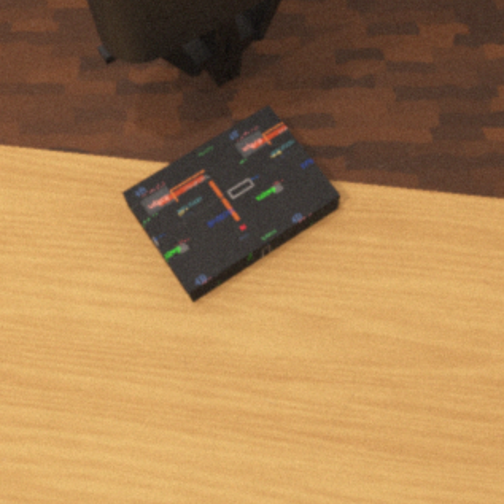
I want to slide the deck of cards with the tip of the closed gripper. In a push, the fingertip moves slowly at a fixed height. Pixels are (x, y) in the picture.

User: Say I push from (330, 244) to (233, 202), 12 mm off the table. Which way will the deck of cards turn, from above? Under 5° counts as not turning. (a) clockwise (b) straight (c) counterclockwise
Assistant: b

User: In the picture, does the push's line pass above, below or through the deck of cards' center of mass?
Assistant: Through it

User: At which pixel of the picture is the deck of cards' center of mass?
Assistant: (231, 201)
